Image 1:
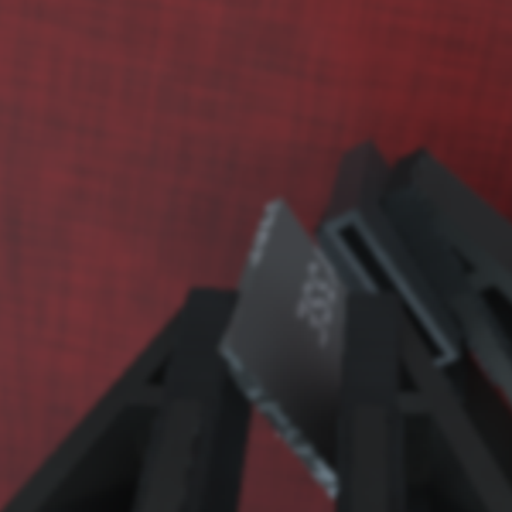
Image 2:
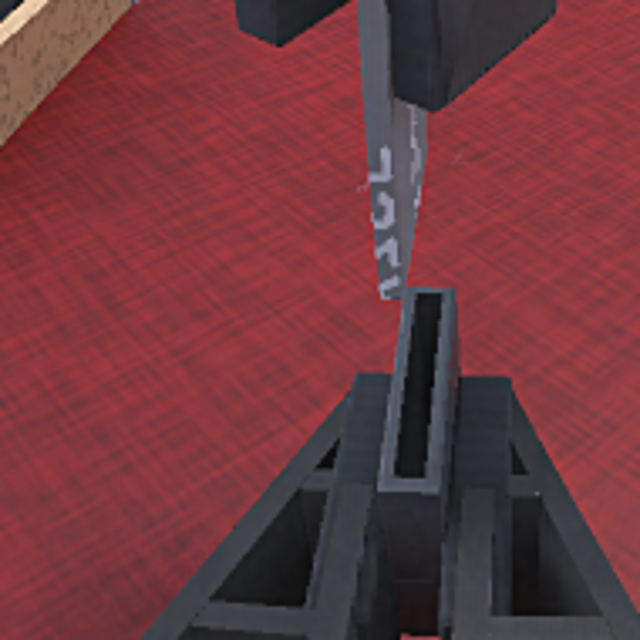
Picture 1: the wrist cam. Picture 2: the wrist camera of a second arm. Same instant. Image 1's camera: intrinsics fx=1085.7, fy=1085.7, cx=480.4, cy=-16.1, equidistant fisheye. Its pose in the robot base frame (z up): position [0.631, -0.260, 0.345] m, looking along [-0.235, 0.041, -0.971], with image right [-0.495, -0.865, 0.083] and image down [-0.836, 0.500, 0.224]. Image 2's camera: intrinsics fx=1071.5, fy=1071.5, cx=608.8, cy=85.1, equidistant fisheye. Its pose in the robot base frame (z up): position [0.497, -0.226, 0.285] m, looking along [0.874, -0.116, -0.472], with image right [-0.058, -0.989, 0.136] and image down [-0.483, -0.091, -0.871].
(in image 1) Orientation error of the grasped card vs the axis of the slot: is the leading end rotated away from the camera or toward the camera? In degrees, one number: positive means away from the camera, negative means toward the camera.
0.0
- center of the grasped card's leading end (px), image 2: [405, 219]
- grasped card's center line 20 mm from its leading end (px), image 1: [306, 368]
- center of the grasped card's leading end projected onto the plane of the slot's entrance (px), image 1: [337, 237]
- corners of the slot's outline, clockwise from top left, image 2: [416, 292], [443, 292], [425, 478], [392, 477]
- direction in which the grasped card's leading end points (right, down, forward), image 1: [-0.01, -0.27, 0.96]
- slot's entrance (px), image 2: [419, 377]
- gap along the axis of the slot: 10.0 mm
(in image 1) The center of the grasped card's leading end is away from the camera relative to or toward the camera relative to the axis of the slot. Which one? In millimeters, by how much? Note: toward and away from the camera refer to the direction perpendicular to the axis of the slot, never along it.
7.4 mm toward
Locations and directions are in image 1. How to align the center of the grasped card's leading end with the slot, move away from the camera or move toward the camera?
away
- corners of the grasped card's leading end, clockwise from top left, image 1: [267, 204], [281, 197], [386, 341], [372, 348]
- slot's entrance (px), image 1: [392, 295]
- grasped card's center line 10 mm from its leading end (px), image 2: [400, 130]
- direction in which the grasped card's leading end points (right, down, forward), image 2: [-0.05, 0.88, 0.48]
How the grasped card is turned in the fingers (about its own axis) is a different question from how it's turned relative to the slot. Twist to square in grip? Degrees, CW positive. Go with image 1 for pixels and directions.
+31.8°
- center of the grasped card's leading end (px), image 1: [328, 275]
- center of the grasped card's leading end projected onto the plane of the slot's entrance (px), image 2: [411, 298]
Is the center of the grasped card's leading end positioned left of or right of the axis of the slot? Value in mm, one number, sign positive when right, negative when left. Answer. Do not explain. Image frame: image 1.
-8.7
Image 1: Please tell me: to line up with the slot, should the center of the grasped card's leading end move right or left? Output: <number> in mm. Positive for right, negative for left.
8.7
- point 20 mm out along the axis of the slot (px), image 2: [406, 201]
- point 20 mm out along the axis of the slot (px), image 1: [382, 381]
